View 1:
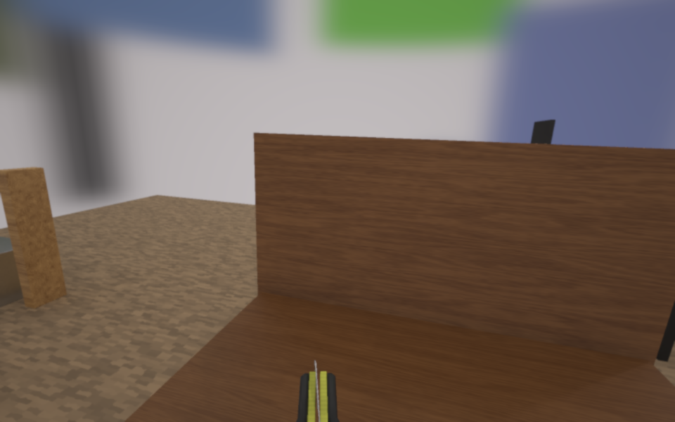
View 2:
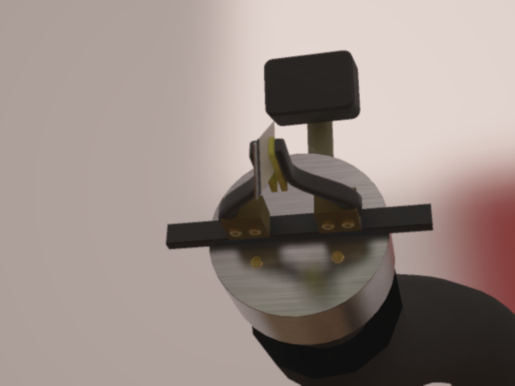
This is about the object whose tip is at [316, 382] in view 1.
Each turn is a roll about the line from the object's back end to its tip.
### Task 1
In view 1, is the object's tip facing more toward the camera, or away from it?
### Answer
Away
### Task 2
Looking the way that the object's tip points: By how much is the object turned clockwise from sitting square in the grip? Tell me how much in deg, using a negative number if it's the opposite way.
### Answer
-5.2
